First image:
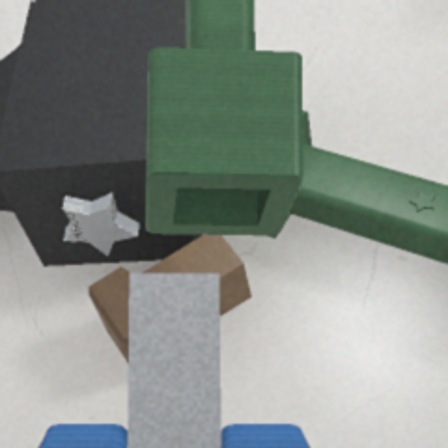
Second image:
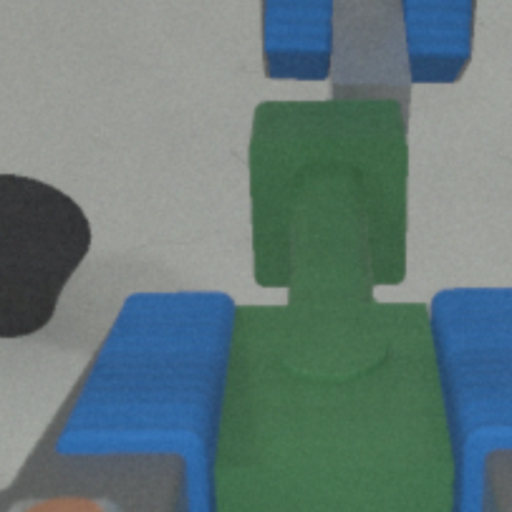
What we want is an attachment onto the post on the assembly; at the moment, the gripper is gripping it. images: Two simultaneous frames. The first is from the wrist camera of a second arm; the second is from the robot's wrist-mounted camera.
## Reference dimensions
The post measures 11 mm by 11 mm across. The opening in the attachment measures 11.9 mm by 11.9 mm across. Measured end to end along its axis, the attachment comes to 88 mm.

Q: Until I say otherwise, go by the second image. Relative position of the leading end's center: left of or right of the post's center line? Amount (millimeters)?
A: 6.0 mm left
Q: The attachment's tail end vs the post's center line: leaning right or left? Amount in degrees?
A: 0.5° right
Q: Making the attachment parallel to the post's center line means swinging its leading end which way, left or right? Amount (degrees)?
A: 0.5° right
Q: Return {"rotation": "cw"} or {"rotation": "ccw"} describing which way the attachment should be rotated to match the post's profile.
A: {"rotation": "cw"}
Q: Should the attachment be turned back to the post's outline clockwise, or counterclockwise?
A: clockwise
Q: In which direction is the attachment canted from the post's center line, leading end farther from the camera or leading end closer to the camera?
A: Farther
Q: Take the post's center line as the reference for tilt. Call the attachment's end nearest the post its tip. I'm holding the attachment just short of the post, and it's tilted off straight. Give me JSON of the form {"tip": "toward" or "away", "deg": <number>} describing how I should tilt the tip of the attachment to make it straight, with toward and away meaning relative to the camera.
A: {"tip": "toward", "deg": 9.2}
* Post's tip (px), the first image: (174, 295)
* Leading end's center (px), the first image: (219, 207)
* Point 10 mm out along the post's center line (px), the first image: (174, 225)
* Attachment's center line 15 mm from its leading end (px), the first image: (219, 99)
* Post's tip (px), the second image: (370, 121)
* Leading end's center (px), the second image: (328, 170)
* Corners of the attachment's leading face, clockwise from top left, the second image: (253, 100), (401, 98), (398, 236), (259, 238)
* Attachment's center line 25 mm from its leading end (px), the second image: (329, 242)
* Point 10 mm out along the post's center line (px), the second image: (372, 154)
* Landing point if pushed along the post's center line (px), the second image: (328, 125)
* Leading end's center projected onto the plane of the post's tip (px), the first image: (220, 298)
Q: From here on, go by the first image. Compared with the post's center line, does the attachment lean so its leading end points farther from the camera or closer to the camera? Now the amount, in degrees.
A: 9.2° farther
